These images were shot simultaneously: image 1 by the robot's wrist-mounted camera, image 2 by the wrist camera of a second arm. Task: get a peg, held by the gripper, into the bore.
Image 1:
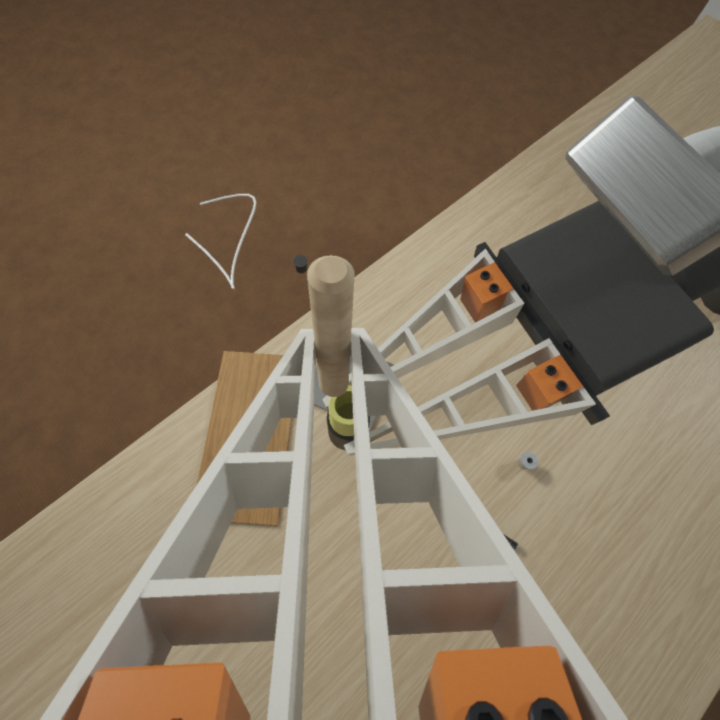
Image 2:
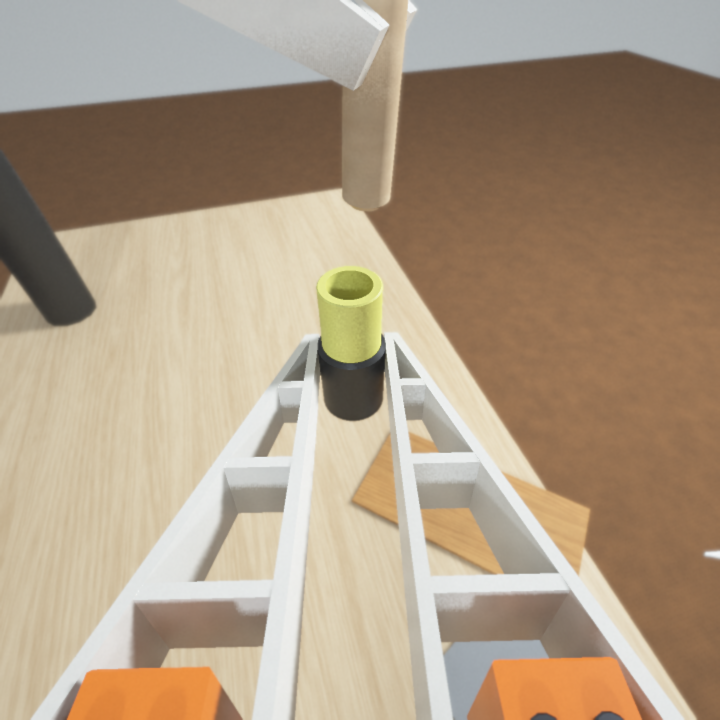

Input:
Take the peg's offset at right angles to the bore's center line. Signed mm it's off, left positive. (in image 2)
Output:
-4 mm

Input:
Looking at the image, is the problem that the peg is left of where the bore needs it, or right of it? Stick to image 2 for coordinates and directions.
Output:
It's right of it.

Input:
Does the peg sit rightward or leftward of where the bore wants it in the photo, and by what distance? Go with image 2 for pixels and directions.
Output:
Rightward, 4 mm

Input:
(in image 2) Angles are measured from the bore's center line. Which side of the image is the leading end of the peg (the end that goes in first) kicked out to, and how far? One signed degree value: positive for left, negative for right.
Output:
3°

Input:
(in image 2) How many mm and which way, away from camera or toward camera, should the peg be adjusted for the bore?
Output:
5 mm toward the camera.

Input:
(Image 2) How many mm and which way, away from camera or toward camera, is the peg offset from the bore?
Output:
5 mm away from the camera.
